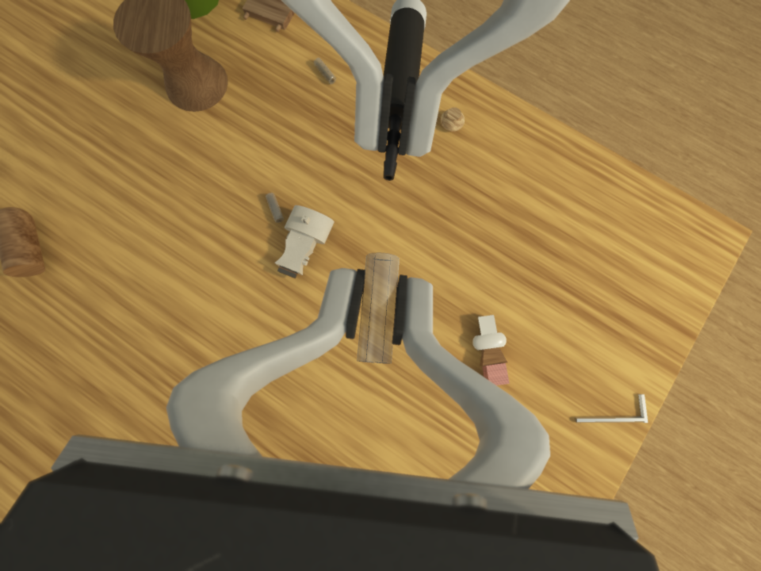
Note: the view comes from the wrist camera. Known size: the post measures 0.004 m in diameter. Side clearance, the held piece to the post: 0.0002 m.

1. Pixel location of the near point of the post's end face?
(388, 174)
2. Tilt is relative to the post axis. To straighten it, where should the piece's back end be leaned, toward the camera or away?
It should be leaned toward the camera.
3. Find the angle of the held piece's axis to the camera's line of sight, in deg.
75 degrees
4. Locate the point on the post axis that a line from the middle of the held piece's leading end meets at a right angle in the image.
(379, 256)
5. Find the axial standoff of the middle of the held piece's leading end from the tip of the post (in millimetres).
24.2 mm
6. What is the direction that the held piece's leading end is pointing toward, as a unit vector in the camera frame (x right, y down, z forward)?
[0.08, -0.98, 0.16]
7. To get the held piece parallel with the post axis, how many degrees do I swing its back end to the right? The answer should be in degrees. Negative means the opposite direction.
-2
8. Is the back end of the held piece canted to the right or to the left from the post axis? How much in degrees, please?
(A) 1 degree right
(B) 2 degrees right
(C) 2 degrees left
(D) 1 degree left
B
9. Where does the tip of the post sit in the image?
(388, 177)
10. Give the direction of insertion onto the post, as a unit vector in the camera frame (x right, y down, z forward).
[0.11, -0.96, 0.24]
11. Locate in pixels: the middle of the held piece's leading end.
(382, 256)
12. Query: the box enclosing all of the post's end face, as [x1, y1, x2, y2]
[383, 174, 393, 180]
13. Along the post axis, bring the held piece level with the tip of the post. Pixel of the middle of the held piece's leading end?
(392, 178)
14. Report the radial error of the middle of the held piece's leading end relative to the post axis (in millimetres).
1.1 mm
